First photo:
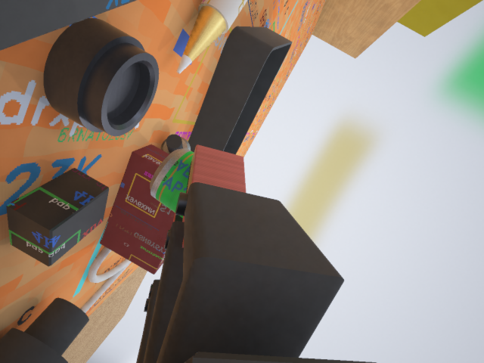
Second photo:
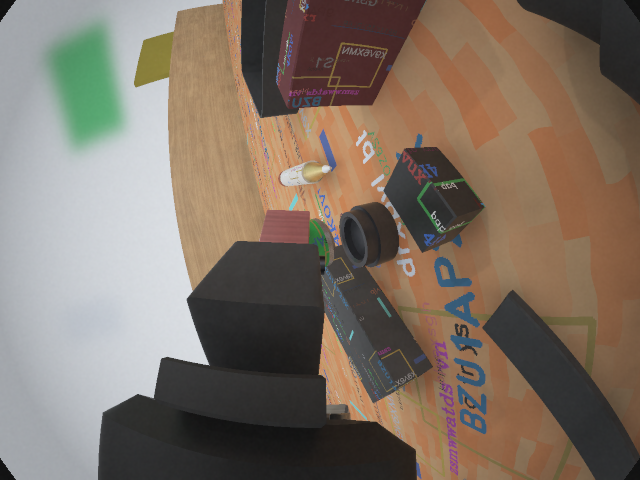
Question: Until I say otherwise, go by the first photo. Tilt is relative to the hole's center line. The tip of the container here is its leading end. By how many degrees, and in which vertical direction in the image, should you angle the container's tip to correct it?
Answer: 5° down

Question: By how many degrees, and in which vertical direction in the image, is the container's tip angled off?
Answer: 5° up

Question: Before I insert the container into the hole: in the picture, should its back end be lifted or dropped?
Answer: Lifted

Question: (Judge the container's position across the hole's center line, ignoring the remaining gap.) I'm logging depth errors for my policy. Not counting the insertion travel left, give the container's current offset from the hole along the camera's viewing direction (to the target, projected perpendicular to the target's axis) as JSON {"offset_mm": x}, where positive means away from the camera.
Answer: {"offset_mm": 6}

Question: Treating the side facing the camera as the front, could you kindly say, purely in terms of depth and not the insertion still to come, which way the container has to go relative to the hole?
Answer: Toward the front

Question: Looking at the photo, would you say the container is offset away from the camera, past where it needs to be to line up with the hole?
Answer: Yes

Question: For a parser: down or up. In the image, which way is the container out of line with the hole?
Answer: down
